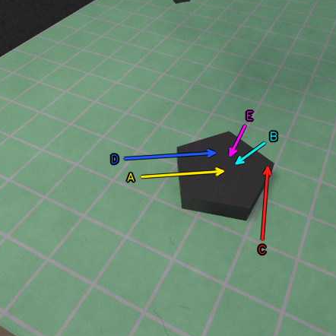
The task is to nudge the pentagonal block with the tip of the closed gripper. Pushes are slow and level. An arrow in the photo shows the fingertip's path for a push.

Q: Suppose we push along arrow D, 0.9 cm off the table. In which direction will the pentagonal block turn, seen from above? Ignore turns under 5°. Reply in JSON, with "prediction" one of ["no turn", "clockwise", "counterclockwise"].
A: {"prediction": "clockwise"}
